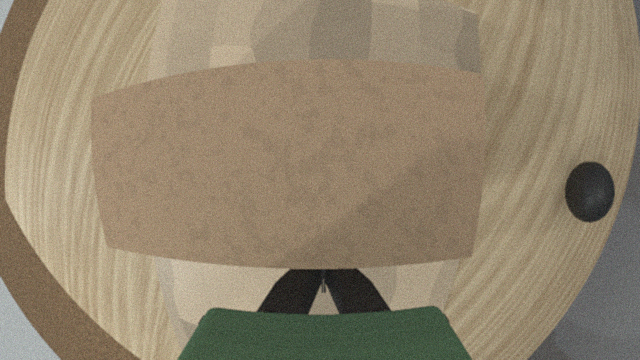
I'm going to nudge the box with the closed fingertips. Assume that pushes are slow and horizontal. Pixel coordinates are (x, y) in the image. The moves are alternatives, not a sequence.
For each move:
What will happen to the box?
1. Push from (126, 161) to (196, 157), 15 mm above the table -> It slides along with almost no turn.
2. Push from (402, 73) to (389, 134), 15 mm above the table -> It slides, and turns clockwise by about 20° (seen from above).
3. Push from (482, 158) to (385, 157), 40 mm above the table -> It slides along with almost no turn.
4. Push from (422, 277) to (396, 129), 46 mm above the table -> It slides, and turns counterclockwise by about 30° (seen from above).
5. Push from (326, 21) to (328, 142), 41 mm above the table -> It slides, and turns clockwise by about 10° (seen from above).
